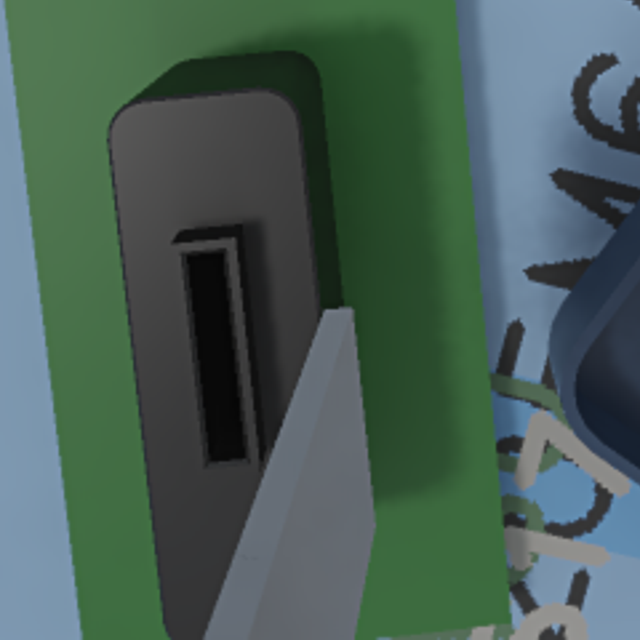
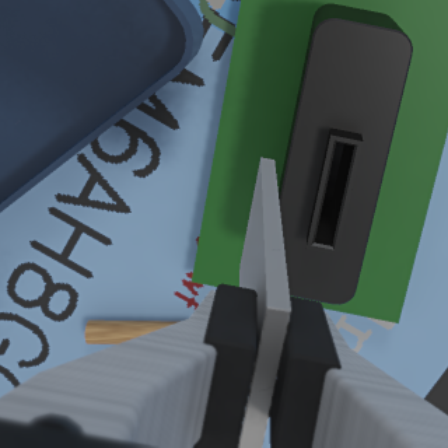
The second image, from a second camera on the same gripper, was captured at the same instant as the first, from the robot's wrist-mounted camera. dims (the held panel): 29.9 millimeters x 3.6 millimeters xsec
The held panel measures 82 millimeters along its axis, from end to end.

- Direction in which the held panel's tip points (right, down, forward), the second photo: [-0.02, -0.20, 0.98]

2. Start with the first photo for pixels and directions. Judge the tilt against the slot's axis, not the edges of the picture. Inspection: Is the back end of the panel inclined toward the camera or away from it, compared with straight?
The back end is inclined 4° away from the camera.
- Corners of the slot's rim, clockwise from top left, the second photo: (336, 143), (354, 146), (332, 247), (314, 243)
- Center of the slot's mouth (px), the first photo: (215, 359)
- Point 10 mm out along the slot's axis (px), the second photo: (335, 208)
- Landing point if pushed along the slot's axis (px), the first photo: (358, 349)

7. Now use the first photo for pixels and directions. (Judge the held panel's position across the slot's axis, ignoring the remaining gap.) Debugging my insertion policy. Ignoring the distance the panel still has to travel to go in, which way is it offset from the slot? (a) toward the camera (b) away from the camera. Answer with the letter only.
a

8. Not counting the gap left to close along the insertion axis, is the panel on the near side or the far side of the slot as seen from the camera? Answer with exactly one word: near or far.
near
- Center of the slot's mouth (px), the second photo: (334, 196)
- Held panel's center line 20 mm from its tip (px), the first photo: (330, 494)
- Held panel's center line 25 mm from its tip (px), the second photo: (257, 251)
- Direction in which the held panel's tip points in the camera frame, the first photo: [0.01, -0.14, 0.99]

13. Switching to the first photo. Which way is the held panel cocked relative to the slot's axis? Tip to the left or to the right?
Right

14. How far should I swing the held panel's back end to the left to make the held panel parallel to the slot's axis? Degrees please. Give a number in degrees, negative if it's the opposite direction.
-3
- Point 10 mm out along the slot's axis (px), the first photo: (205, 383)
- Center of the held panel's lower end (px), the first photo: (350, 418)
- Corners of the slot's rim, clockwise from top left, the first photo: (185, 256), (222, 252), (245, 460), (208, 464)
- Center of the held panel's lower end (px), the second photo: (256, 213)
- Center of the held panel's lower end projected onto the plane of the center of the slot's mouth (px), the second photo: (264, 179)

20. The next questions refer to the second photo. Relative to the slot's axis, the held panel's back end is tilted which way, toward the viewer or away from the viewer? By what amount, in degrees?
Toward, 2°

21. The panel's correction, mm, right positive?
21 mm

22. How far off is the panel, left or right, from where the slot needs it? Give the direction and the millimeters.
21 mm left
